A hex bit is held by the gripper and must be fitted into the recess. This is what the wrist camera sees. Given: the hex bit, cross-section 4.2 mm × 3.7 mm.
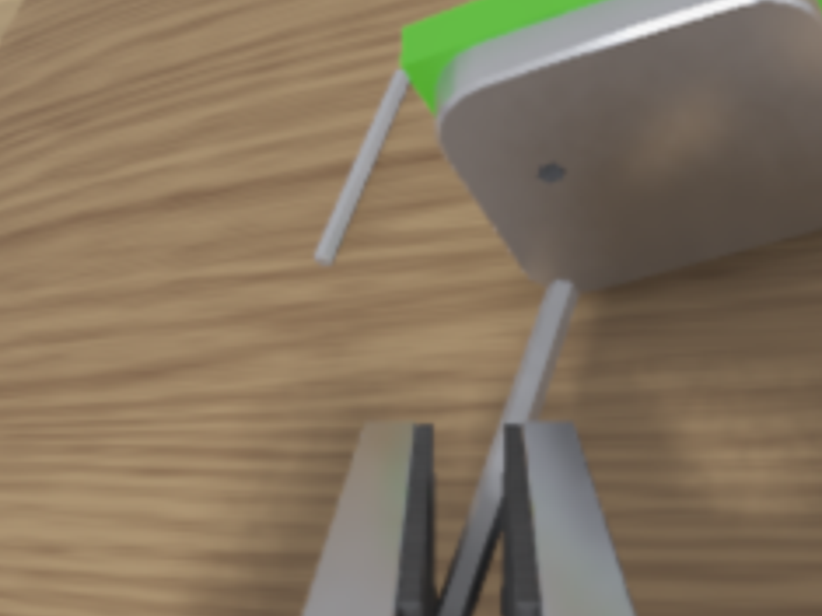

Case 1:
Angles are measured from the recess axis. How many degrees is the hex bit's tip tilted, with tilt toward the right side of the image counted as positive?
17°
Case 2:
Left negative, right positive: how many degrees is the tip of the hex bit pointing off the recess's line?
17°
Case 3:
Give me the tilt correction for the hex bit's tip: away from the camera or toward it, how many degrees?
Toward the camera, 6°
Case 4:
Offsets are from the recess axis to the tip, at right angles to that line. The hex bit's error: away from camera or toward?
Toward the camera.
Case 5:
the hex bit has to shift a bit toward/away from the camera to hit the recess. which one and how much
away, 5 mm
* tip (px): (563, 289)
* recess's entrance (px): (551, 173)
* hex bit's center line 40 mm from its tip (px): (475, 548)
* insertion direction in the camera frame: [-0.02, -0.85, 0.52]
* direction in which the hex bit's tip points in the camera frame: [0.29, -0.78, 0.55]
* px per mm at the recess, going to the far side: 4.7
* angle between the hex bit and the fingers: 35°
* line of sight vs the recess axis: 46°
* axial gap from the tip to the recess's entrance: 0.026 m
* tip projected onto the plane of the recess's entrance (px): (551, 149)
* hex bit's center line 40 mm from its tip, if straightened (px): (584, 571)
